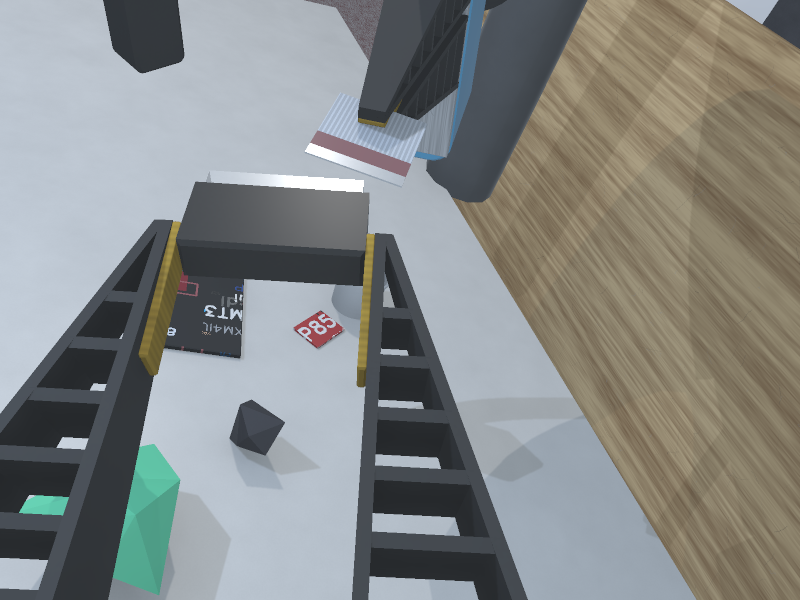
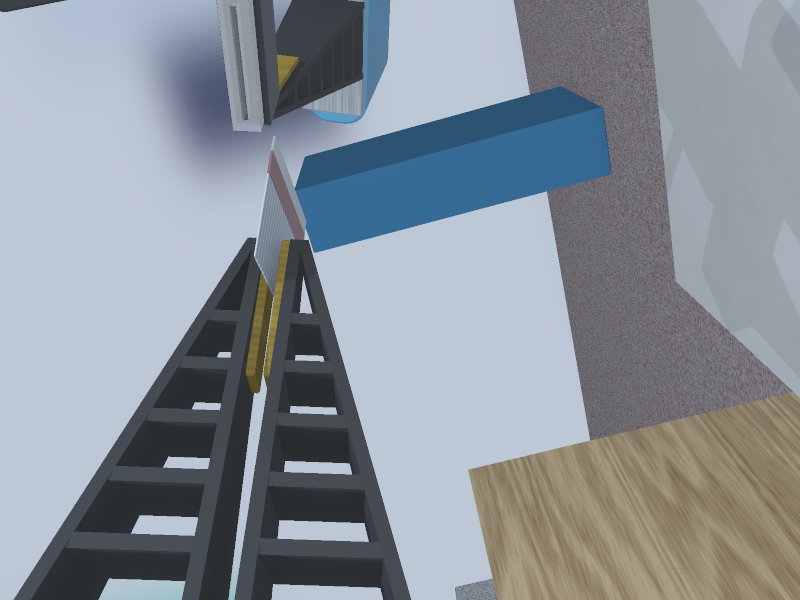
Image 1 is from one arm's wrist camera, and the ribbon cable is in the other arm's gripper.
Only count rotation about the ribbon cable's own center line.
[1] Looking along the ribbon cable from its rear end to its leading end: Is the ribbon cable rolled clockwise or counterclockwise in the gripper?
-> counterclockwise

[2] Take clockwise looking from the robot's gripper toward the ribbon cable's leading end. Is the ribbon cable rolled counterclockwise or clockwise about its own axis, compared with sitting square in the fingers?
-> counterclockwise
